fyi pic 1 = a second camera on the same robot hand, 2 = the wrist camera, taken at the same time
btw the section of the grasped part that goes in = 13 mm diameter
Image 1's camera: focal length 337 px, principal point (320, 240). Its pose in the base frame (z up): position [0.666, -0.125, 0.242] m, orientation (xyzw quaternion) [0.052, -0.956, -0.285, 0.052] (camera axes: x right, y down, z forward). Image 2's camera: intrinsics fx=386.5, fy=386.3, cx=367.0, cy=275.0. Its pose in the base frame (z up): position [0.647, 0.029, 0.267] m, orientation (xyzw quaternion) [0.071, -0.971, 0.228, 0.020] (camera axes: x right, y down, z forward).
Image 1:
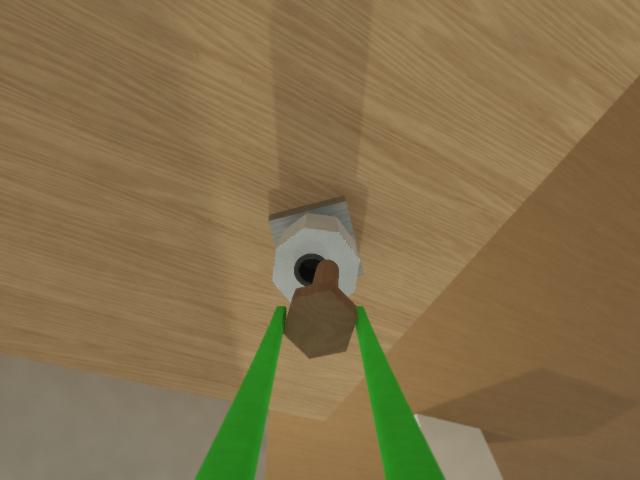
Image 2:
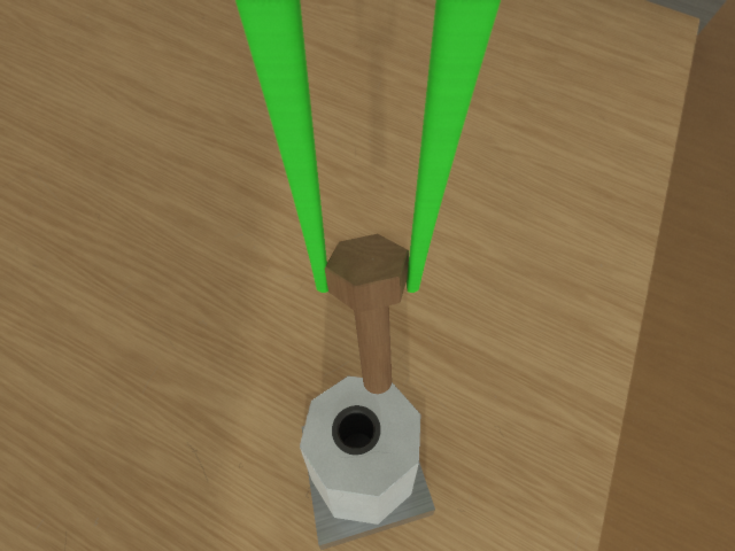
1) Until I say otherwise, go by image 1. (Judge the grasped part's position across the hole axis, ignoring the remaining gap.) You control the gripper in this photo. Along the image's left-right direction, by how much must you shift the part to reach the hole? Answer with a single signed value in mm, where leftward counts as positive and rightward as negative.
+9.9 mm
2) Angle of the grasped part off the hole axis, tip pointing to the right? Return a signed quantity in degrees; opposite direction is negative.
3
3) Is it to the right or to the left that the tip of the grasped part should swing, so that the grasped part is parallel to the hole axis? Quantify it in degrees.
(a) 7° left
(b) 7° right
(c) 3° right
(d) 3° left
d
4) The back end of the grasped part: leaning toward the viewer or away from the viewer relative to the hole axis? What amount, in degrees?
toward, 4°
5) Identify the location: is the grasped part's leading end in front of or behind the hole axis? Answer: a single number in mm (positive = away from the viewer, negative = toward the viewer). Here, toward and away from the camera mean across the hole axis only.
-10.8
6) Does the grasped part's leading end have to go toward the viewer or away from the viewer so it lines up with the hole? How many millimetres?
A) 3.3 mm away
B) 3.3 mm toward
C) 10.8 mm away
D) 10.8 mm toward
C
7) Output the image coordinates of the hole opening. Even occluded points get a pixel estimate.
(311, 270)
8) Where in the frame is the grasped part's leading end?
(327, 270)
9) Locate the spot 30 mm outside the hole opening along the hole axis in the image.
(309, 289)
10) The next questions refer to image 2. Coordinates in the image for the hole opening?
(356, 428)
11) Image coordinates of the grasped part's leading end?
(377, 381)
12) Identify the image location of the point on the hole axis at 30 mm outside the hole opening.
(354, 399)
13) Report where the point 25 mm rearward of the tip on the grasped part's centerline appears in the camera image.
(374, 346)
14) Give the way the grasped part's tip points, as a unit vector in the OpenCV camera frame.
[0.07, 0.75, 0.66]
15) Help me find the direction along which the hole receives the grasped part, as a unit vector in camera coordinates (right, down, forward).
[0.01, 0.70, 0.72]
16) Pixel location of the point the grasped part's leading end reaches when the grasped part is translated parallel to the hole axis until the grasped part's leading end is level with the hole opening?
(377, 407)
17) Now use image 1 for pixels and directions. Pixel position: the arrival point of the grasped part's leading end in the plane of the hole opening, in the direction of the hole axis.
(327, 255)
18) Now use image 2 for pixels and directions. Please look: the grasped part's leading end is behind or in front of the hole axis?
behind
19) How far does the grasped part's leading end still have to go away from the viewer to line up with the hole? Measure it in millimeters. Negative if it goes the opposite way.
-10.1
